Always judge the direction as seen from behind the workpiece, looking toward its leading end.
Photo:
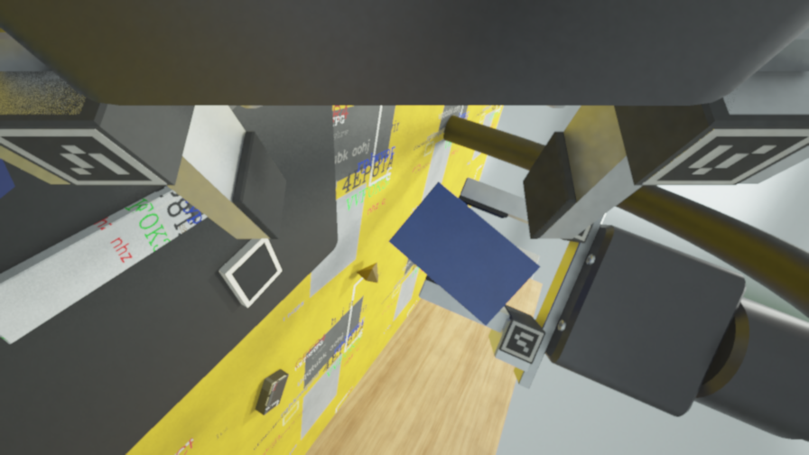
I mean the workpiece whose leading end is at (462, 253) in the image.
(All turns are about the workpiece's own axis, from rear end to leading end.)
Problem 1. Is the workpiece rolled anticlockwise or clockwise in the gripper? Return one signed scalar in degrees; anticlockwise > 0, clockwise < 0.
+18

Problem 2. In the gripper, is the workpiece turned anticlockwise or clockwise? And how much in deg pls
anticlockwise, 18°
